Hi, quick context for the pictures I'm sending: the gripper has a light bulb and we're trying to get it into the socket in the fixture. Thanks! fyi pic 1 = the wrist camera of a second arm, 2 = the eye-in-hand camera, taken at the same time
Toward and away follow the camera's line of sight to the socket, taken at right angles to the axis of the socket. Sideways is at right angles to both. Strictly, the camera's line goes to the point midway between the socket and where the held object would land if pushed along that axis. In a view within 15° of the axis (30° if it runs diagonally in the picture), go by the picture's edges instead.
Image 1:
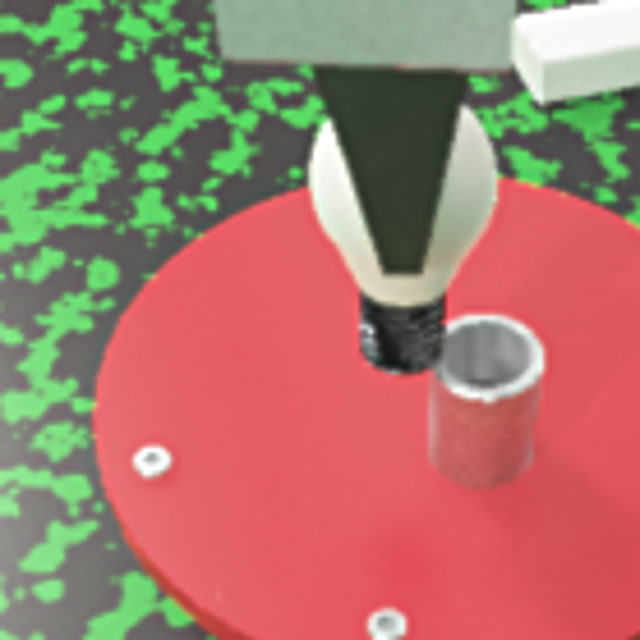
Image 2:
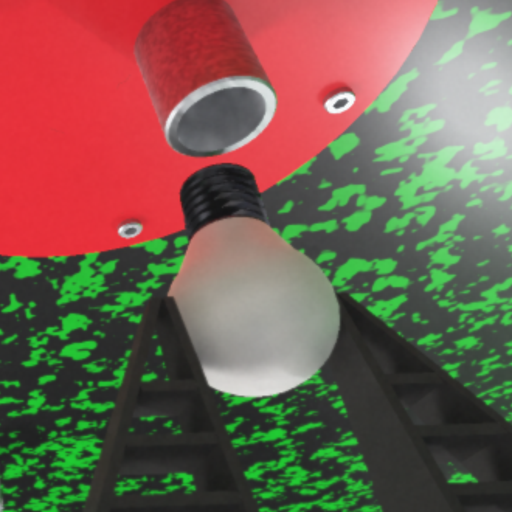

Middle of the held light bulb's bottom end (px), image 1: x=402, y=352
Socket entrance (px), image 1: x=486, y=353
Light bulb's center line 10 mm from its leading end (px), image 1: x=402, y=290
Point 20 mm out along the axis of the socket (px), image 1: x=493, y=242
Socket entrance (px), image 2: x=221, y=120
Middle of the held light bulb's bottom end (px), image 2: x=216, y=187
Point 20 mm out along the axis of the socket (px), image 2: x=265, y=220
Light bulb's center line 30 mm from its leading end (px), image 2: x=254, y=341
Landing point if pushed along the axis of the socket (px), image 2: x=211, y=174
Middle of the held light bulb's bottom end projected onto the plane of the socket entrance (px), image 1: x=402, y=367
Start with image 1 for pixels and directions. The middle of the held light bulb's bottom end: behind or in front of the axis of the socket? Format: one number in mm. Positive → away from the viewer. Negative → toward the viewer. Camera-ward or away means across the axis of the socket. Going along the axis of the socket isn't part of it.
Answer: -3.1
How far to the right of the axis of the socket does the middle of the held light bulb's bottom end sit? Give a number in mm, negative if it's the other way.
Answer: -11.7
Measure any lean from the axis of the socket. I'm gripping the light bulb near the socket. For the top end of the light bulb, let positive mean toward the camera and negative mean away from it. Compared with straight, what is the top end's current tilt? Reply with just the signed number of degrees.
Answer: -8
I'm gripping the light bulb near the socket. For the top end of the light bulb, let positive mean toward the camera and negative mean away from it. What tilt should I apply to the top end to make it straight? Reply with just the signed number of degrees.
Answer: 8
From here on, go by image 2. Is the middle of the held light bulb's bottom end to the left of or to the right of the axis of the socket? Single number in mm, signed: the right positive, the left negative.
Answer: -4.3
